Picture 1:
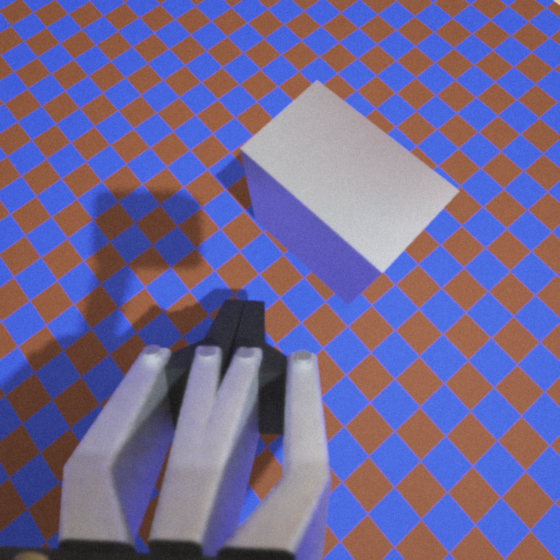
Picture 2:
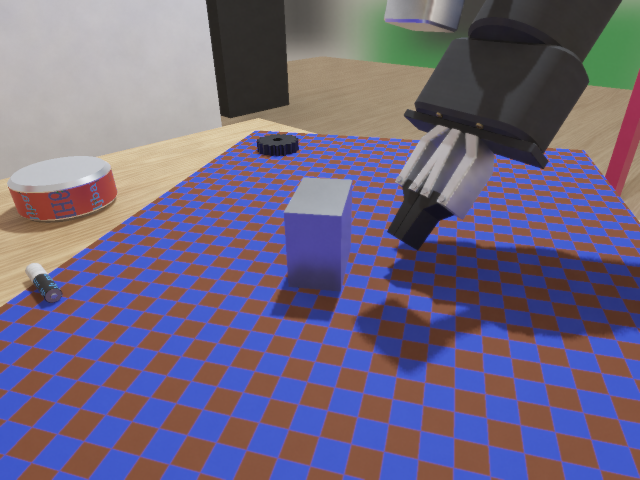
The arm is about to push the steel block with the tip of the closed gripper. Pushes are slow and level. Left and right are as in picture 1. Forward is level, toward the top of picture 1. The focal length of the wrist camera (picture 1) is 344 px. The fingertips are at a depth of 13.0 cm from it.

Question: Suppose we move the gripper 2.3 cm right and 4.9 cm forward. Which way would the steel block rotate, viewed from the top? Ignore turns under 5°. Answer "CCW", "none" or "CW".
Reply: CW

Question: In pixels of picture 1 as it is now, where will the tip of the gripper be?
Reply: (305, 206)

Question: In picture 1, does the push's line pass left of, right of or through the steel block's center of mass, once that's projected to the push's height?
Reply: Left of it
